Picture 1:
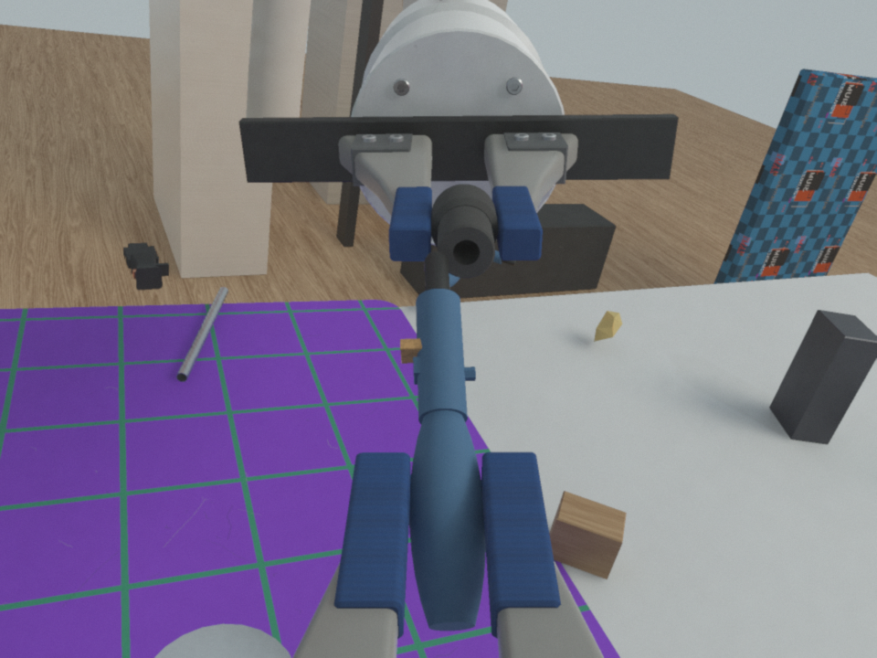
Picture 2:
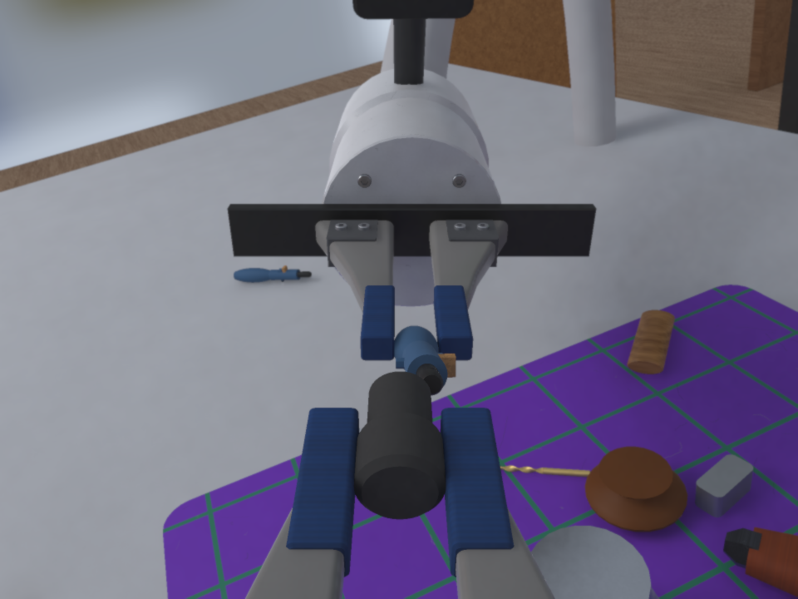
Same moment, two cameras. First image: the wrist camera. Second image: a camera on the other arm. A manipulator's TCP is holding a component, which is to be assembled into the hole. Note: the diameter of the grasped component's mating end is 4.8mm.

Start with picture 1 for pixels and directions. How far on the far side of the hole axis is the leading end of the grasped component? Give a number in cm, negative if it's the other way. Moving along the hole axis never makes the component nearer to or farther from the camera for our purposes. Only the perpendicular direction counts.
-0.04
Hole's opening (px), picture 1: [466, 252]
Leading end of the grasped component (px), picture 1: [436, 257]
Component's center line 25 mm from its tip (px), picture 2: [422, 364]
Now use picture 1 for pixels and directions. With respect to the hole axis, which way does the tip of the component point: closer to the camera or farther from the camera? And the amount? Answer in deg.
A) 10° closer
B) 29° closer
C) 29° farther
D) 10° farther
B
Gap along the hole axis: 0.27 cm
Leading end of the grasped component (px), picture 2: [431, 384]
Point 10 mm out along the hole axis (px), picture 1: [468, 272]
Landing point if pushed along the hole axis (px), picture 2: [432, 393]
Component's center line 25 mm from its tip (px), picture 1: [440, 365]
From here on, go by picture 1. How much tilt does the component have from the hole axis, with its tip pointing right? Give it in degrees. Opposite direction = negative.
-1
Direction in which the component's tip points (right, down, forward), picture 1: [-0.04, -0.84, 0.54]
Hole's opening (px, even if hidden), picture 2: [399, 394]
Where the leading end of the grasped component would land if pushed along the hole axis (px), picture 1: [436, 251]
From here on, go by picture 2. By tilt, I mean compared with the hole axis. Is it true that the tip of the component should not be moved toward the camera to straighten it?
Yes
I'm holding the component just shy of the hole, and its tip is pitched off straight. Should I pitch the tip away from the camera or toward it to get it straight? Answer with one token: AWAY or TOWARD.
AWAY
